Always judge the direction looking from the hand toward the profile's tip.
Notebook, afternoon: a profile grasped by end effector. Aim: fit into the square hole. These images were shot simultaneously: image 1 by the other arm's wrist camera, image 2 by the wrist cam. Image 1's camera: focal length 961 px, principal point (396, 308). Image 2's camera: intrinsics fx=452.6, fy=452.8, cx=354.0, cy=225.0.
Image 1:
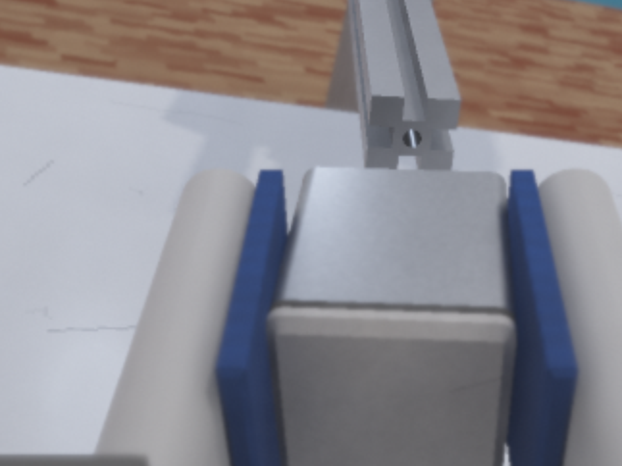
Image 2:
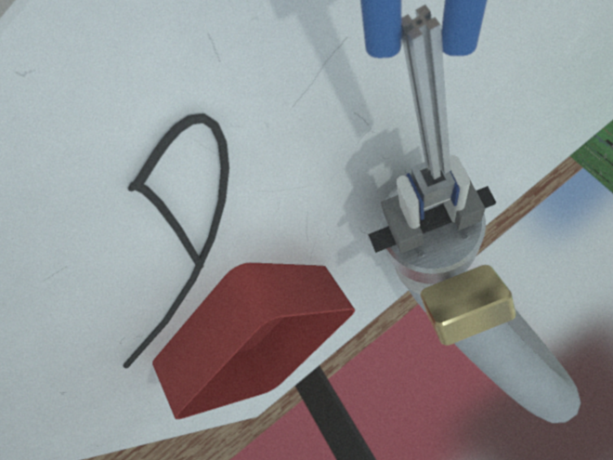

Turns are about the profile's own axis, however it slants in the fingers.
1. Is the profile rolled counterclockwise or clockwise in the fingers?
counterclockwise
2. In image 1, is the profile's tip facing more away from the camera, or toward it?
toward
